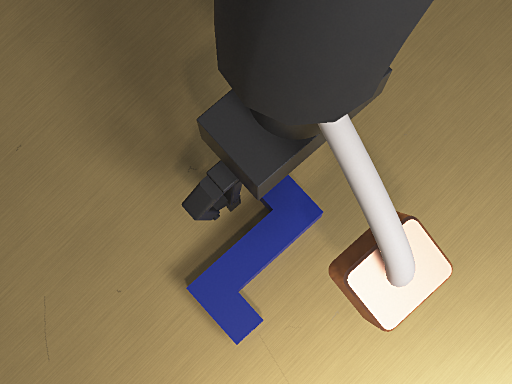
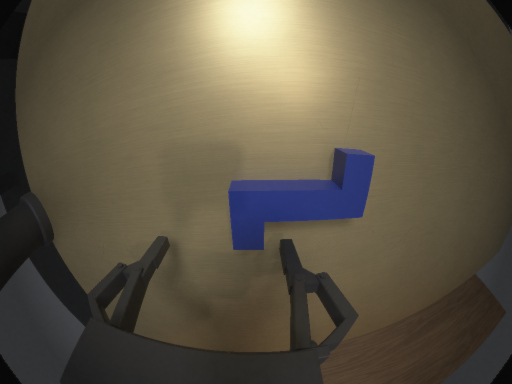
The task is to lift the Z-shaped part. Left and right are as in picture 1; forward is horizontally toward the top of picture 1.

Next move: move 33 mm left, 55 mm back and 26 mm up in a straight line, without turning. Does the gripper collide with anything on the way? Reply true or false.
false
